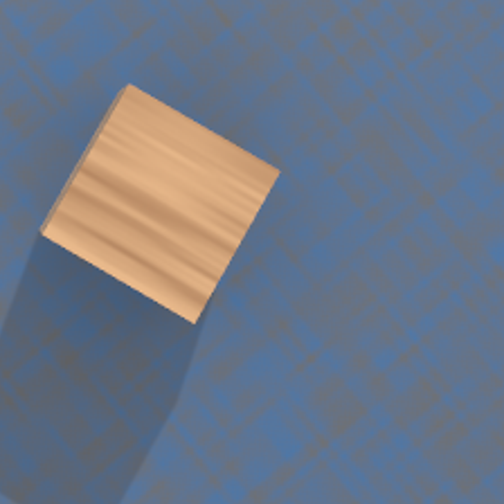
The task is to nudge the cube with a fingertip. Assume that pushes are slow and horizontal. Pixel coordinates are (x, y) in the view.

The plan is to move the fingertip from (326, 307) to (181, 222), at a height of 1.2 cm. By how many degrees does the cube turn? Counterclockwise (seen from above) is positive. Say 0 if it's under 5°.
0
